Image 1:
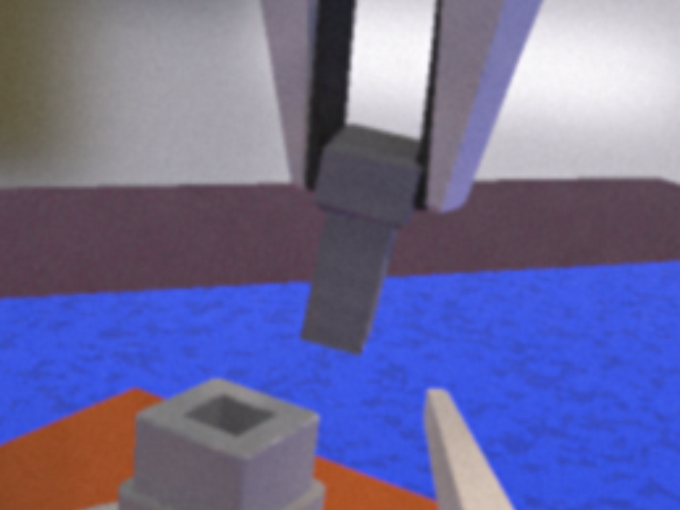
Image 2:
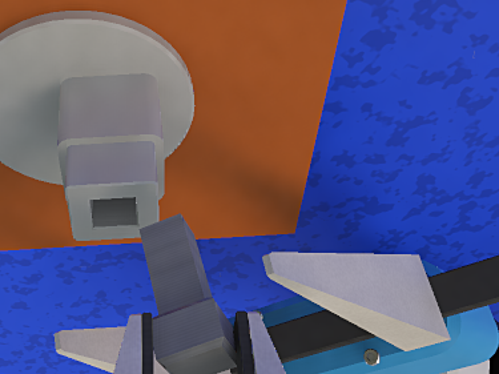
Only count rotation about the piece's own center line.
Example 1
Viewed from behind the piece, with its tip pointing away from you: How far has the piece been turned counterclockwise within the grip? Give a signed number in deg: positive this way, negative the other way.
20
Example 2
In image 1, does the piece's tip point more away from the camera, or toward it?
away
